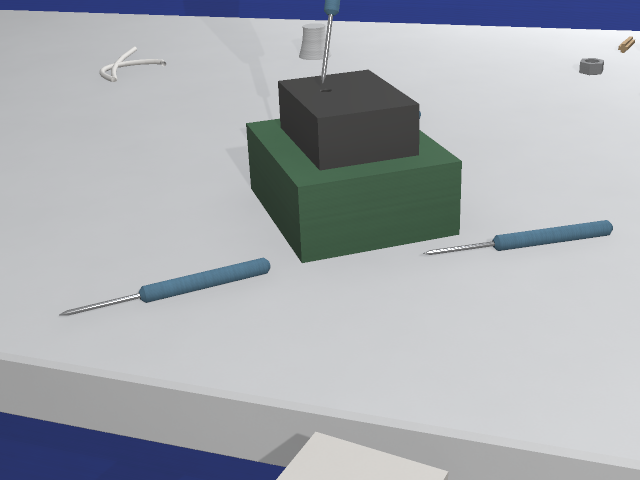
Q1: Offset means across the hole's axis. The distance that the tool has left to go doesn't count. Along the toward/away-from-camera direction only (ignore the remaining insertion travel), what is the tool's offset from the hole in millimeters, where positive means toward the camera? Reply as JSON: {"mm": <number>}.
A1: {"mm": -3.3}
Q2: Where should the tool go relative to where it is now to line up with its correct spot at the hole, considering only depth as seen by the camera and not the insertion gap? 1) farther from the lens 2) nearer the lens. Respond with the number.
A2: 2
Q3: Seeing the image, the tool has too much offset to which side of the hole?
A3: The left
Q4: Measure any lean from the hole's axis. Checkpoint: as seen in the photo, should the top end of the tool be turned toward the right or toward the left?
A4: left
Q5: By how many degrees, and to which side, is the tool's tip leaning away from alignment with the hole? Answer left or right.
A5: 9 degrees, left
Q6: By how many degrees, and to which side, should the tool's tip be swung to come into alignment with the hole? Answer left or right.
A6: 9 degrees, right
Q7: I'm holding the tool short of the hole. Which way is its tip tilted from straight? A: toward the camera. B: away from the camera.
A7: A
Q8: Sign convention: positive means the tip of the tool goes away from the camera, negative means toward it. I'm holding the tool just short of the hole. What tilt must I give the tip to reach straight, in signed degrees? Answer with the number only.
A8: 27
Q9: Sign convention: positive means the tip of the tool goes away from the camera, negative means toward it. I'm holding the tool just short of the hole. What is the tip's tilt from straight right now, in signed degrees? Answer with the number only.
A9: -27
